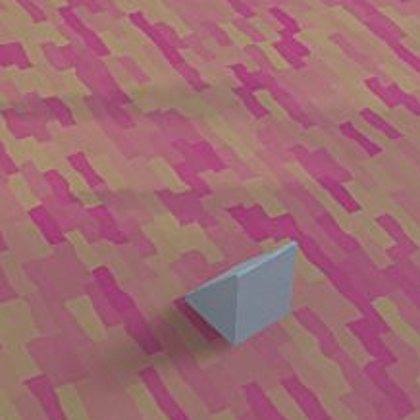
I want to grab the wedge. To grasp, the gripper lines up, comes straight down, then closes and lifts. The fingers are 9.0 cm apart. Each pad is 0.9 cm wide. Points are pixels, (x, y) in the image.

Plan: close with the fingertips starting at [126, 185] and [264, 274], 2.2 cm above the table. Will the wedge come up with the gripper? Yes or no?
No
